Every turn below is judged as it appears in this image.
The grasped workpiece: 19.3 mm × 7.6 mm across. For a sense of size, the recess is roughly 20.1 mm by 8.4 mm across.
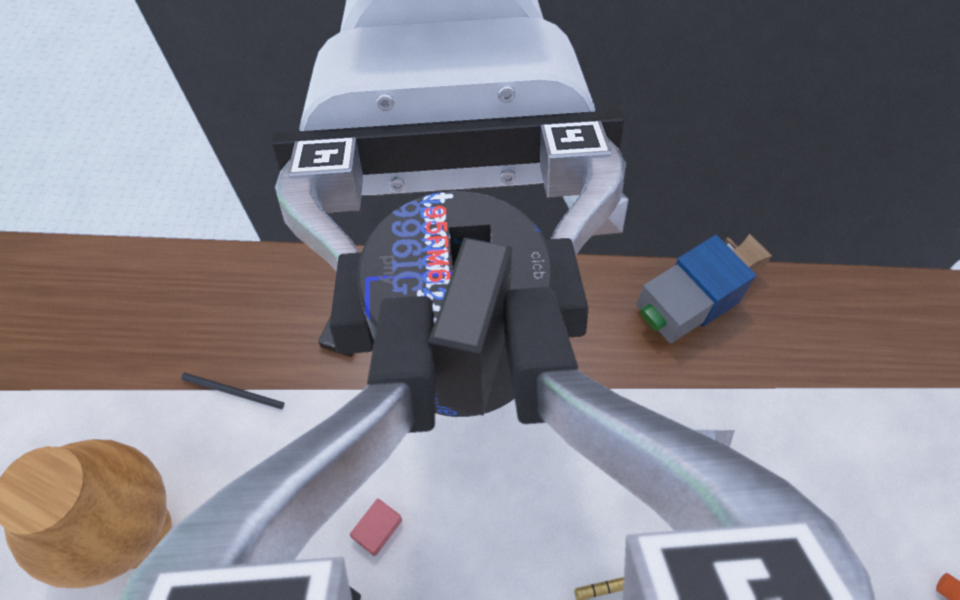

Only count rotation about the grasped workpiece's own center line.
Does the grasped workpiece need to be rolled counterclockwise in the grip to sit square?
Yes
